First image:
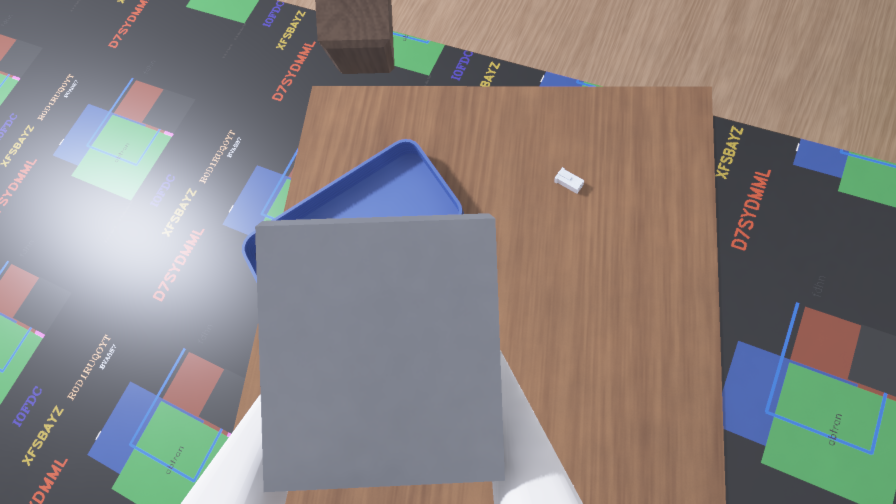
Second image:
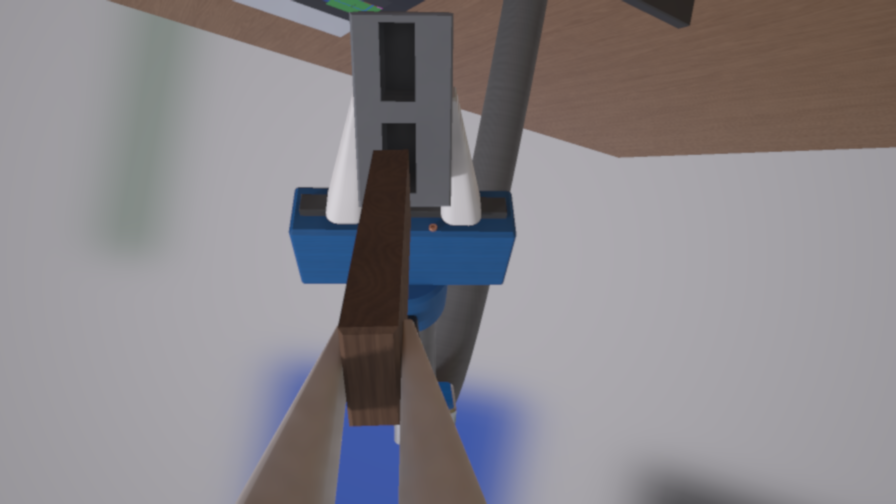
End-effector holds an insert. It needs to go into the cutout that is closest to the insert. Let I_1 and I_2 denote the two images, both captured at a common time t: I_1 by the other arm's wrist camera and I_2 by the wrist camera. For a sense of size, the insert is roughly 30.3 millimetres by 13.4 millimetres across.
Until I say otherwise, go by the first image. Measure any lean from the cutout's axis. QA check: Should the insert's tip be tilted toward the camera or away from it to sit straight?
The tip should be tilted 8° toward the camera.
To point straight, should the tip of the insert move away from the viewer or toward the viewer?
toward
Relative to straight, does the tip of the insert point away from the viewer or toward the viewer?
away
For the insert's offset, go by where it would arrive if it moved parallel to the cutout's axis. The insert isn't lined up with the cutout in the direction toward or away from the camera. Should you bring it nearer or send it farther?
Farther
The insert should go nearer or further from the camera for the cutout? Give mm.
Further, 2.0 mm.
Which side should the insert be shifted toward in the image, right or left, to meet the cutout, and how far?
Right, 1.8 mm
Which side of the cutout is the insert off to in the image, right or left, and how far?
Left, 1.8 mm
